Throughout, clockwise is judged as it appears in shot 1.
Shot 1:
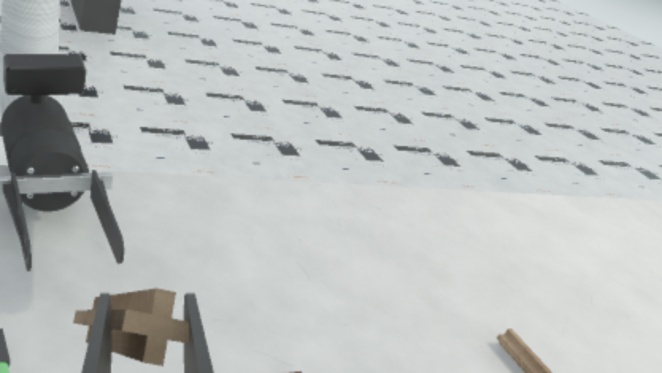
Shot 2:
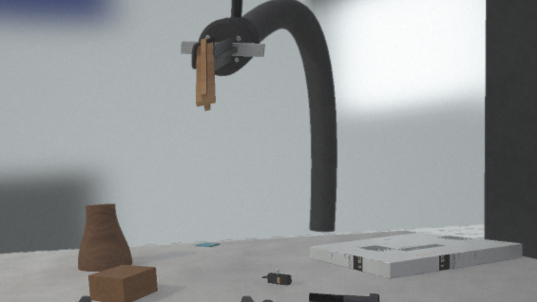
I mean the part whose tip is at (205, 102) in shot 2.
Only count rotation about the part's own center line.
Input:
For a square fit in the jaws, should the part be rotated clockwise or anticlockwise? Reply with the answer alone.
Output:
anticlockwise

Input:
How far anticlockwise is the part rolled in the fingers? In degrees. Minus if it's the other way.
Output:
-11
